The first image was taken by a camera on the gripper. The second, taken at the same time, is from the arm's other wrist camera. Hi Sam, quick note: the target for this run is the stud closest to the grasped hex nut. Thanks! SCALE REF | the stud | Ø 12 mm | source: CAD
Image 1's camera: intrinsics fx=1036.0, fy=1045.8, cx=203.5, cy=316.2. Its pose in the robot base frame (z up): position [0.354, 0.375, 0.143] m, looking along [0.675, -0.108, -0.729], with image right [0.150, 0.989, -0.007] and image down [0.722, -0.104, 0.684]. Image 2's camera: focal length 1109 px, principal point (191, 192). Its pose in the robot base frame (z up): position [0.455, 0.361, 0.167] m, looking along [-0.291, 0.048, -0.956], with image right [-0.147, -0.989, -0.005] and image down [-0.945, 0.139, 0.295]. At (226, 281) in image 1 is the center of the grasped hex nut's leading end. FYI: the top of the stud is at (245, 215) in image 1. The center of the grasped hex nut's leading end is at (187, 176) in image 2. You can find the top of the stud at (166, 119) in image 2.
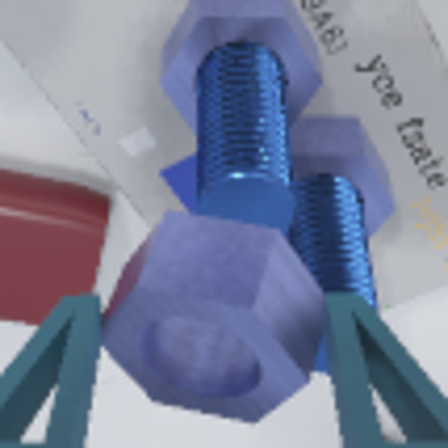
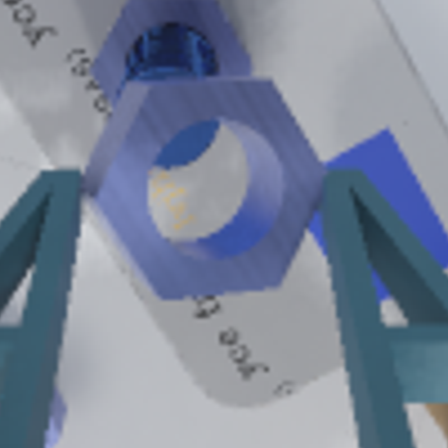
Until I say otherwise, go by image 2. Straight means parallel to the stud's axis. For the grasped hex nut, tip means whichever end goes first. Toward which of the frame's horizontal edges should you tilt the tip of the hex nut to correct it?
Toward the top edge

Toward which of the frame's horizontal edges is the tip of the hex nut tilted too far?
Toward the bottom edge

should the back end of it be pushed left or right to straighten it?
left

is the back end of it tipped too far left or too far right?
right

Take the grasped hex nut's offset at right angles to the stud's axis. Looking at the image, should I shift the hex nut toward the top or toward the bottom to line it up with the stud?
Shift it toward the top of the image.

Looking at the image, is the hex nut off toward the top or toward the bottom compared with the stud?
It's off toward the bottom of the image.
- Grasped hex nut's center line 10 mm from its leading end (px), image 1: (199, 358)
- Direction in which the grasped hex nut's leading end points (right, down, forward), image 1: [0.27, -0.76, 0.58]
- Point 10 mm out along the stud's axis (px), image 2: (163, 142)
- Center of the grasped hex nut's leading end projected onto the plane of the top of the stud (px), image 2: (188, 140)
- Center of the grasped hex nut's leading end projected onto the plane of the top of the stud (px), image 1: (225, 198)

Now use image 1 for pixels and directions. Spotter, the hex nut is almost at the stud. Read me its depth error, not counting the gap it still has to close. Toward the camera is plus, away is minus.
+2.4 mm

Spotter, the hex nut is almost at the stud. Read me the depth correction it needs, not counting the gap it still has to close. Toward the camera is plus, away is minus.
-2.4 mm
